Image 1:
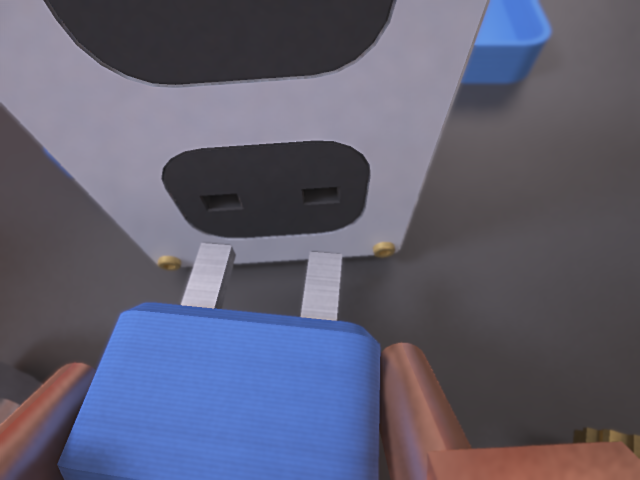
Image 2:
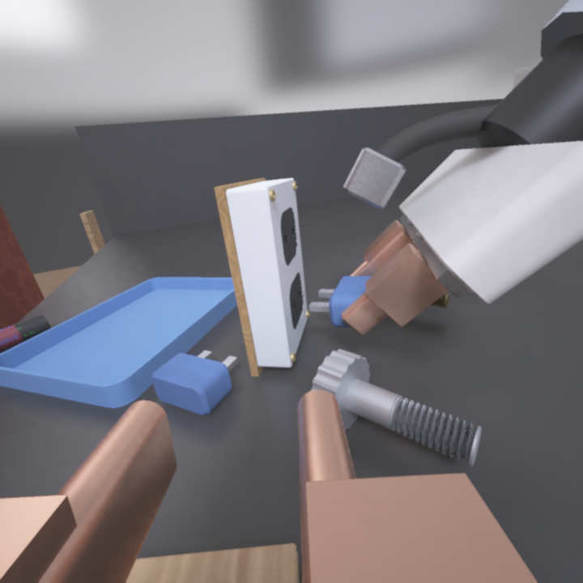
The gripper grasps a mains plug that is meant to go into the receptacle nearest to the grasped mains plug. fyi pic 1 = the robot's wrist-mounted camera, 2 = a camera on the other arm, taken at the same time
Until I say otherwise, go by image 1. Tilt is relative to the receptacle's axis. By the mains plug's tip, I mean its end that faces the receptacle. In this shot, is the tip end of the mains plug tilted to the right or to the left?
It's tilted to the right.
